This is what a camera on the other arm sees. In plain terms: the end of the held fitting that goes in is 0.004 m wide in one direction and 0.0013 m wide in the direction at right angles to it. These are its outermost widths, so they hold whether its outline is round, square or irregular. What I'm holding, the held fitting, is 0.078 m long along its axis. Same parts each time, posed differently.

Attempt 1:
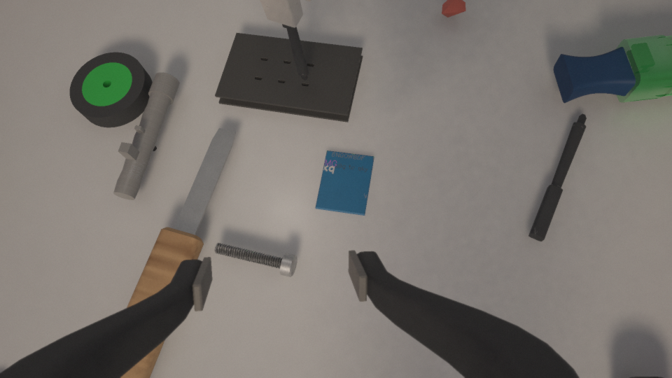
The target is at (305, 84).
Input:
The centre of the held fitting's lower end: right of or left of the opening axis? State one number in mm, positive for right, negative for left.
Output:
0.5

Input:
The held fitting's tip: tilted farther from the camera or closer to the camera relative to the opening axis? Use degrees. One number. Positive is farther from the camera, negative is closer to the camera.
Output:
1

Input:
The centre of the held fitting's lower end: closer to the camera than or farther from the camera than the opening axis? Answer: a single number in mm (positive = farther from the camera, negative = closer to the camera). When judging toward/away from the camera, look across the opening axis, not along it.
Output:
2.0

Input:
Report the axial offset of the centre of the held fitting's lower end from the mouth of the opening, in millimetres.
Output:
1.8

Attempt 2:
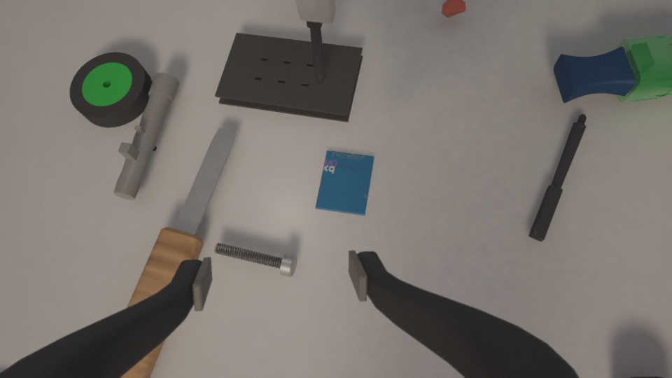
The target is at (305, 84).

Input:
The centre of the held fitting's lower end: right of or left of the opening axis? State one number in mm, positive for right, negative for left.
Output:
8.9

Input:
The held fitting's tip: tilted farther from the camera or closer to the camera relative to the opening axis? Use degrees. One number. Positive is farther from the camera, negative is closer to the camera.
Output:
0

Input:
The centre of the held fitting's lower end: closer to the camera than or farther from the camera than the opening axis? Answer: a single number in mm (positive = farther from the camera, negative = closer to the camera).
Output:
-6.2

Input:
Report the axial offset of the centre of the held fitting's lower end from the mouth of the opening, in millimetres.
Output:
6.2

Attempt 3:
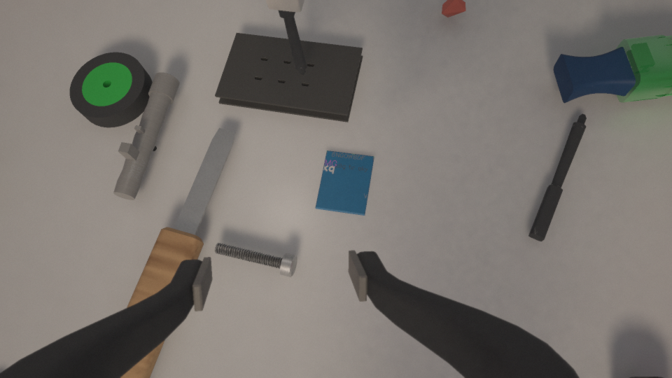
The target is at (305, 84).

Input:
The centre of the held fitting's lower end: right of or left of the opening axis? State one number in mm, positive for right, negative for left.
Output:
0.0

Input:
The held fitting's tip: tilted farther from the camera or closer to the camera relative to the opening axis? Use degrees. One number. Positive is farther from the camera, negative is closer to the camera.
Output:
0

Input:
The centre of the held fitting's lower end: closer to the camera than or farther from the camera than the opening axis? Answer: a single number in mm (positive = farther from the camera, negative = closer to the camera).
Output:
0.0

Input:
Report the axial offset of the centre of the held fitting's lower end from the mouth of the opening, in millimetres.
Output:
10.2

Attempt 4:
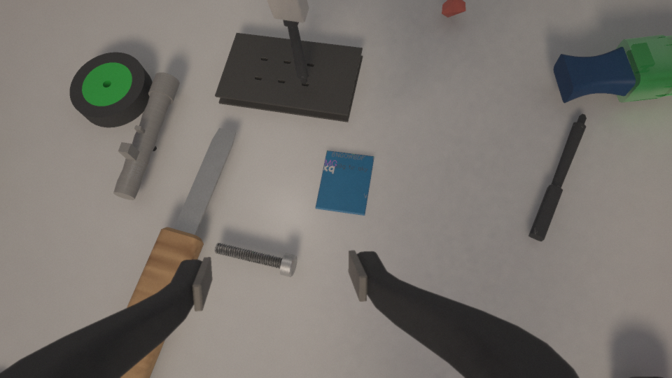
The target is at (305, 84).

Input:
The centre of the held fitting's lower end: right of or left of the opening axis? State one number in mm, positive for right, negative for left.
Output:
-0.4

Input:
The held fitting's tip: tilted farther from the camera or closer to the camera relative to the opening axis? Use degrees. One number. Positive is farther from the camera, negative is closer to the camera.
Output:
-2

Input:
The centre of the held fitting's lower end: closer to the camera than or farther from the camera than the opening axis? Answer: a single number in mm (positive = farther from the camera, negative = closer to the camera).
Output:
-0.9

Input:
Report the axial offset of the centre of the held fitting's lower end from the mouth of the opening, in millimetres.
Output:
2.5

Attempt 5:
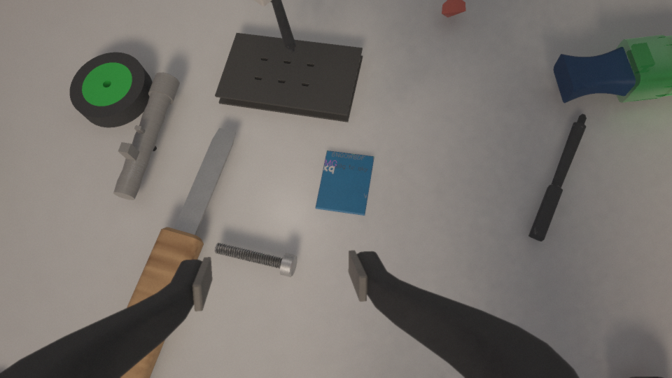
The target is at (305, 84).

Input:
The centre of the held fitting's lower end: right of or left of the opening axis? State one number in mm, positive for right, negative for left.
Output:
-2.6

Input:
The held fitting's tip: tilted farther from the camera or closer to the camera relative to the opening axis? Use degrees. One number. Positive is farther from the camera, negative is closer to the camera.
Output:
8

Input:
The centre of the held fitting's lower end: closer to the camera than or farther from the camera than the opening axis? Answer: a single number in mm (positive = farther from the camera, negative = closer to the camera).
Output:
9.1

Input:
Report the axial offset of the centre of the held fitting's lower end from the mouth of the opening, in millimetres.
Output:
20.3
